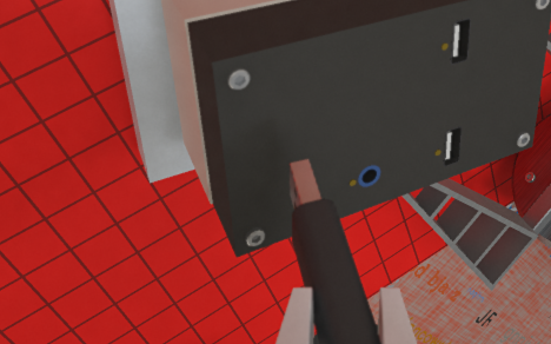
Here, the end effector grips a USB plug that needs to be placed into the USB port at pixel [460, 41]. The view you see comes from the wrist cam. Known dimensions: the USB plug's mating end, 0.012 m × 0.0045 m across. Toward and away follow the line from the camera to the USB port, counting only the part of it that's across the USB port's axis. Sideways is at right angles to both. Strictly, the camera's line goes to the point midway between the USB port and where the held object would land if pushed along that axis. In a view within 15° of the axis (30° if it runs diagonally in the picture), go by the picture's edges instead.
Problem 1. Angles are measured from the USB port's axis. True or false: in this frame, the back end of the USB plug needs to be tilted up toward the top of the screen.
True

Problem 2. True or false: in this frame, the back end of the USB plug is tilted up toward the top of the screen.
False

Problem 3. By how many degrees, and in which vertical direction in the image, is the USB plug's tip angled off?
15° up

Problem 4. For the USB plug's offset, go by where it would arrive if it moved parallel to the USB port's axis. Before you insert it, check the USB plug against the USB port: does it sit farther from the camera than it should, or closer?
Closer

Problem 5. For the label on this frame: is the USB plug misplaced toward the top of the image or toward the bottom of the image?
Bottom

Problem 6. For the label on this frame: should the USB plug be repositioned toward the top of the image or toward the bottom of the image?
Top

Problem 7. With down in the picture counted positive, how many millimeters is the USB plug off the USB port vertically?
52.3 mm
